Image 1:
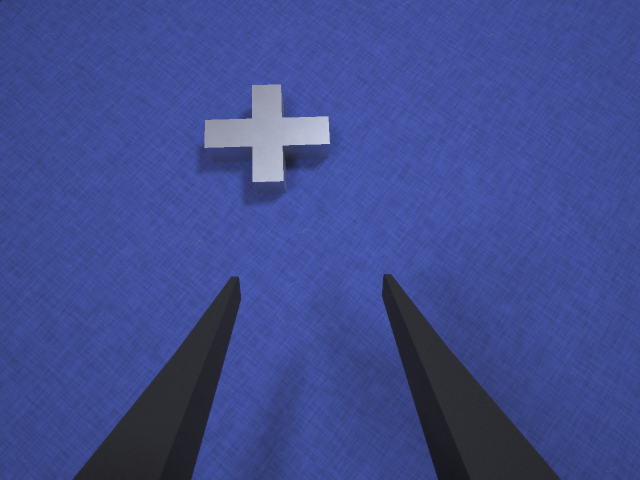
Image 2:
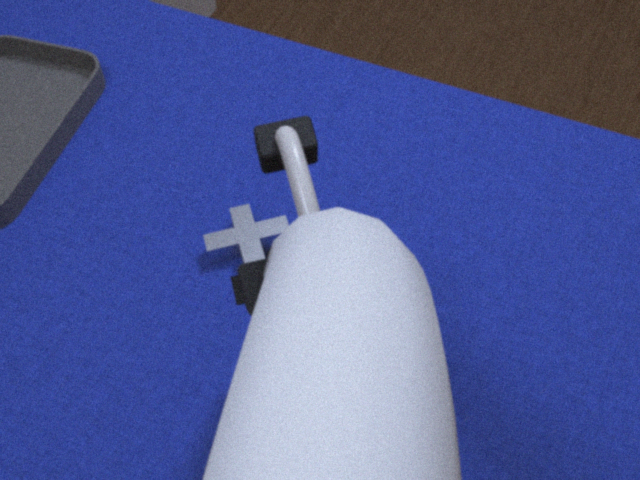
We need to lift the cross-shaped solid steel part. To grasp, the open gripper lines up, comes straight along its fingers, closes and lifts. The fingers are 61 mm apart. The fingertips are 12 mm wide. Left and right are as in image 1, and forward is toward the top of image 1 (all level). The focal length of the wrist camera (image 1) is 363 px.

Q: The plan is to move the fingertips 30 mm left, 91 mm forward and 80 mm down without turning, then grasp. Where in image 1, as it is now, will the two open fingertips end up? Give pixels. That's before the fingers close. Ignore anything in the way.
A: (223, 160) and (312, 160)

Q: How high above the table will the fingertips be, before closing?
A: 20 mm

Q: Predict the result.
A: It's held firmly, and lifts cleanly.

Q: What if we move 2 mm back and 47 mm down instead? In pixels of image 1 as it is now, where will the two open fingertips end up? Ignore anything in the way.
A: (256, 295) and (366, 293)

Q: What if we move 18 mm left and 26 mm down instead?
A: (213, 289) and (336, 287)

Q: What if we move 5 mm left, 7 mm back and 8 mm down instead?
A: (232, 304) and (369, 301)
